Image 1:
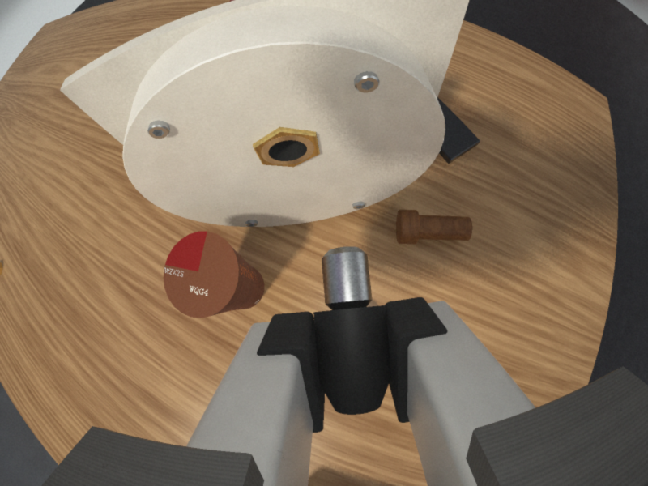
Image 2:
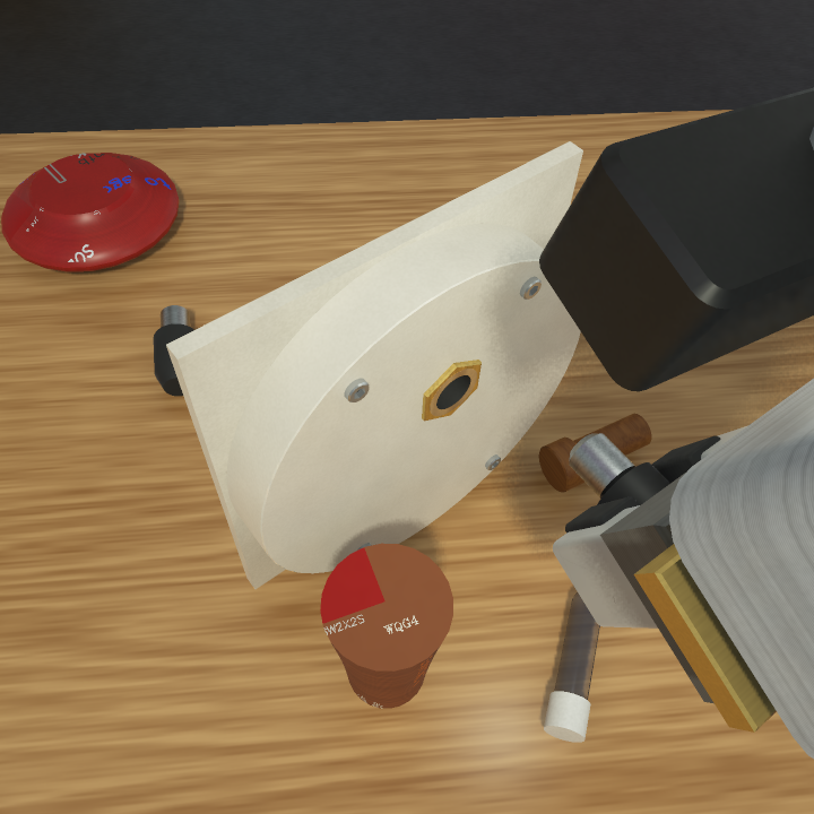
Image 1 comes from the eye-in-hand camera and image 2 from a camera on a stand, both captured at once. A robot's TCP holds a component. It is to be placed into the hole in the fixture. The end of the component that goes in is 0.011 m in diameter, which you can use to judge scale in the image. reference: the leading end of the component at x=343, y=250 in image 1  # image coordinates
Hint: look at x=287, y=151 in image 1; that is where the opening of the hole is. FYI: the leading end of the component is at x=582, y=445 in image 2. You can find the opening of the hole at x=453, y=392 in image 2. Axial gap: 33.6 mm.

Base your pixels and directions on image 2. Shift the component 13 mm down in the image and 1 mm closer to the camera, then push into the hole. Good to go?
Not yet. Swing the component's back end 2.9° up in the image, pivoting on its tip. Then make that move, and slide it straight in.
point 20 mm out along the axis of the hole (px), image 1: x=294, y=213
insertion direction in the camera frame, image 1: [-0.14, -0.96, 0.25]
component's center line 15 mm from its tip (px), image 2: x=626, y=490
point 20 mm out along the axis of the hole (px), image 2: x=505, y=444
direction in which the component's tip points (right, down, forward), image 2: [-0.57, -0.67, 0.47]
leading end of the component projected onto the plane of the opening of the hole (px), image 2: x=488, y=358
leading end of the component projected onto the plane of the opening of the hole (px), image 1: x=323, y=134
